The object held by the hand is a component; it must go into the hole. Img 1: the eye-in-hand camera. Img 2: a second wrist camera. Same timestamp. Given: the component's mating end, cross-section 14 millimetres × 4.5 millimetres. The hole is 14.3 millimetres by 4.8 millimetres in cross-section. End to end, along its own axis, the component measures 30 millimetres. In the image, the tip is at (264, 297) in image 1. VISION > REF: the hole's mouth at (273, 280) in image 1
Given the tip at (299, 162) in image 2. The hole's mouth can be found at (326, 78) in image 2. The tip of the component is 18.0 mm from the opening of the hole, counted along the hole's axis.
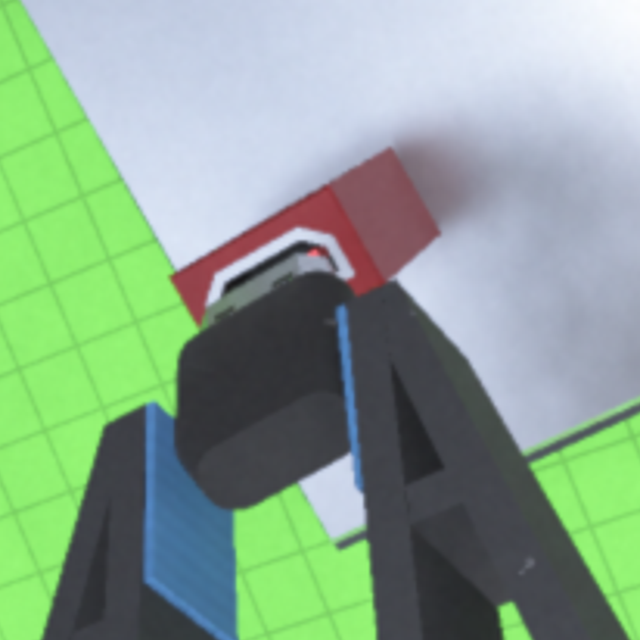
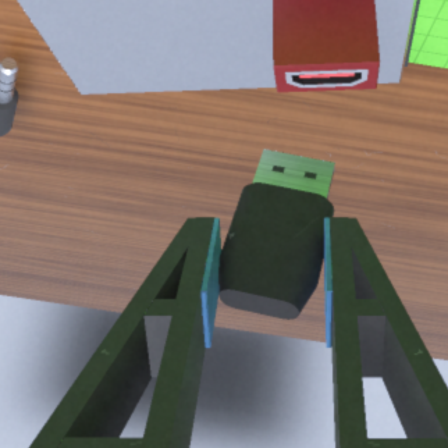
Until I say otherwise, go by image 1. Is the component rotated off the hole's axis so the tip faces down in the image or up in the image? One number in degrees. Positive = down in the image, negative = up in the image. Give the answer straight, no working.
-8
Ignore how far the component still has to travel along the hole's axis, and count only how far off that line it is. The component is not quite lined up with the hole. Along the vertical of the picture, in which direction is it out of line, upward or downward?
Upward
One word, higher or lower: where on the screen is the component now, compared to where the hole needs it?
higher
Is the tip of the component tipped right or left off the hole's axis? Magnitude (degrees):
21 deg left
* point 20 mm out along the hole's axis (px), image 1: (204, 329)
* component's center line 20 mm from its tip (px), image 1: (273, 392)
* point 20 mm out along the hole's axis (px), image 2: (331, 171)
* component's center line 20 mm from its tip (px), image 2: (274, 250)
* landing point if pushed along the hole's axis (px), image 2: (297, 79)
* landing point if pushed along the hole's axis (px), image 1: (321, 256)
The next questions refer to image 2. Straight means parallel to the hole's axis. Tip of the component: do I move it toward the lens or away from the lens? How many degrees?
Toward the lens, 18°
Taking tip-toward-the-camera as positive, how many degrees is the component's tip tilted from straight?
-18 degrees
